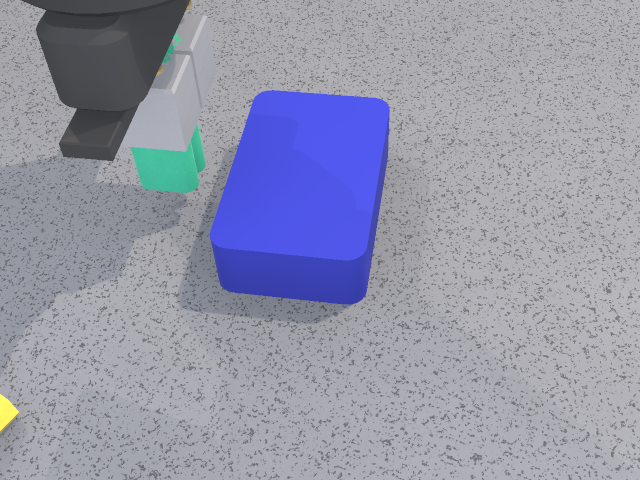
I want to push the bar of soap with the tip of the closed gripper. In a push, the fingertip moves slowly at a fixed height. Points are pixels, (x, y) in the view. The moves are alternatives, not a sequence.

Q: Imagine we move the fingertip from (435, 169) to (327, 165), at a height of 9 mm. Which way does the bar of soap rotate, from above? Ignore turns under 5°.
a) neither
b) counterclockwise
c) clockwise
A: b

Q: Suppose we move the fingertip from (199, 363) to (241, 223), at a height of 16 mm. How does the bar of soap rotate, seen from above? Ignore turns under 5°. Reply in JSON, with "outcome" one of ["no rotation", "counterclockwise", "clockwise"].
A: {"outcome": "clockwise"}

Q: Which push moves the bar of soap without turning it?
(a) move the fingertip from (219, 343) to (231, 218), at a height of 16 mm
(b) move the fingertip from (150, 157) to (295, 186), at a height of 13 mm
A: (b)

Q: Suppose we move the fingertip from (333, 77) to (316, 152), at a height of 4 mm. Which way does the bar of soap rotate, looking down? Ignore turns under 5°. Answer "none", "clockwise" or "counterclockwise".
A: none

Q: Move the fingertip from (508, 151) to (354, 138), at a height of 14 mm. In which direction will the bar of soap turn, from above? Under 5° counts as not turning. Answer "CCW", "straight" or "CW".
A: CCW

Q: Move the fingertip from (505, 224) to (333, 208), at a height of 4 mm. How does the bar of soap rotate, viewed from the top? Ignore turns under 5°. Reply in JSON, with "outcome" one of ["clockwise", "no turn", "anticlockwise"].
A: {"outcome": "no turn"}

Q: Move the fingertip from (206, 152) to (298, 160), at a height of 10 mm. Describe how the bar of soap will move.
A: It slides, and turns clockwise by about 25° (seen from above).

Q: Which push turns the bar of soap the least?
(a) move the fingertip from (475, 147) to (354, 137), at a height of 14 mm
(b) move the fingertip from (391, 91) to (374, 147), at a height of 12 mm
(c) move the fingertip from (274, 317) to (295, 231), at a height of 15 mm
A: (c)

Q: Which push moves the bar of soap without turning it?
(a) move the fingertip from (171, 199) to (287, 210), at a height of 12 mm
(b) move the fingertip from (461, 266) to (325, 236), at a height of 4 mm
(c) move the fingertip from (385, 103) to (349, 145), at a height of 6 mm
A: (c)
